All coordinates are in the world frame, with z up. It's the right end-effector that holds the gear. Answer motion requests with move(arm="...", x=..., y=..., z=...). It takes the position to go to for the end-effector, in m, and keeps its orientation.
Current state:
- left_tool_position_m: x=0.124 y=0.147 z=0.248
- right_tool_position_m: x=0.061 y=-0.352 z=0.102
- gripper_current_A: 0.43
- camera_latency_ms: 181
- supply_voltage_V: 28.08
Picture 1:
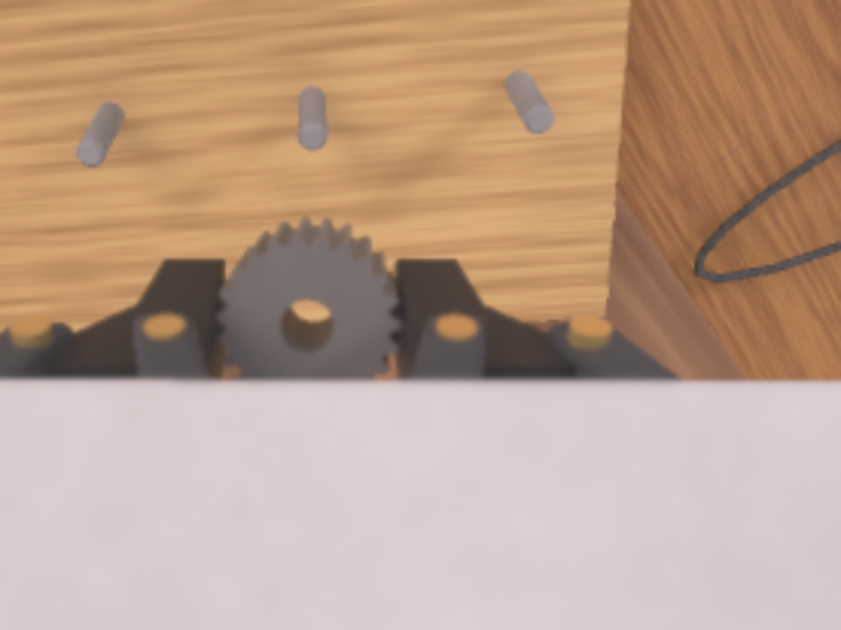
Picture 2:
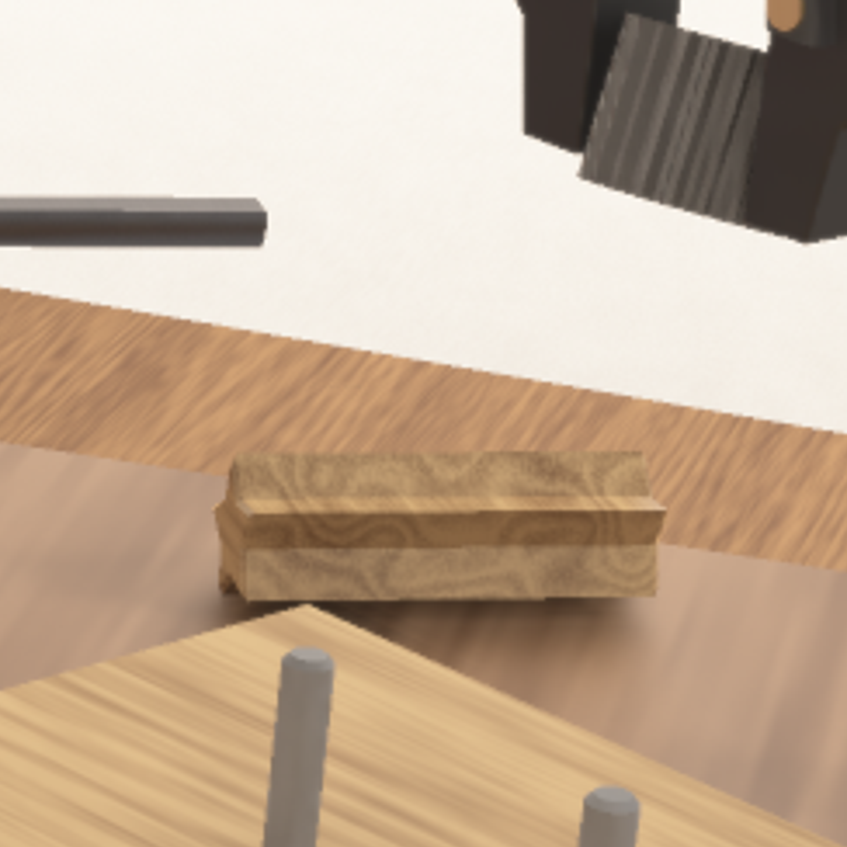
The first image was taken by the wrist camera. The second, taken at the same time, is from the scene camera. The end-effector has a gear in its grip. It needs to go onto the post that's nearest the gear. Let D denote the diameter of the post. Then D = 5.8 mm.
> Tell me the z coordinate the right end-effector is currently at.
0.102 m
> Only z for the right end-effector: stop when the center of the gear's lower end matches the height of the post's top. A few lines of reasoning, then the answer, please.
Now at x=0.061 y=-0.352 z=0.102
Move by x=0.000 y=0.000 z=-0.063
x: 0.061 + 0.000 = 0.061
y: -0.352 + 0.000 = -0.352
z: 0.102 - 0.063 = 0.039
So: move(arm="right", x=0.061, y=-0.352, z=0.039)
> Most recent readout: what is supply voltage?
28.08 V
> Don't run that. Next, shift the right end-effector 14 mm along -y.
move(arm="right", x=0.061, y=-0.366, z=0.102)
